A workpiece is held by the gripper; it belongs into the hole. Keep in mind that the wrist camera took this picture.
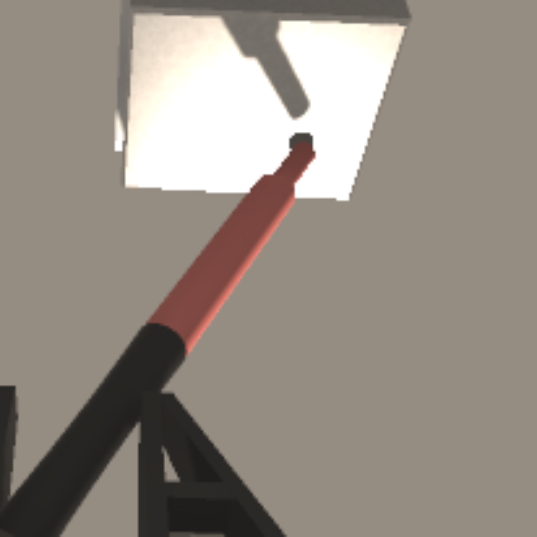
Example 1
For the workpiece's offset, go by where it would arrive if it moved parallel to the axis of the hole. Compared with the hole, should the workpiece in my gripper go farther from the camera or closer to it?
It should go farther from the camera.

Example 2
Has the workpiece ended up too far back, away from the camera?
No

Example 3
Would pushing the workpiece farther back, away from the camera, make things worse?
No

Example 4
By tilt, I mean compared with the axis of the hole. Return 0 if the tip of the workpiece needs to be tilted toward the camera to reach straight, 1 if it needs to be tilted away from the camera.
0

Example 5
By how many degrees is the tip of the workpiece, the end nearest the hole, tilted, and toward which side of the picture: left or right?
22.7° to the right

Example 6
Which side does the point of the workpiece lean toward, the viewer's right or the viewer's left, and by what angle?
The viewer's right, 22.7°

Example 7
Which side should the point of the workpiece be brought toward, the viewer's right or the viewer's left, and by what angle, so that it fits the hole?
The viewer's left, 22.7°
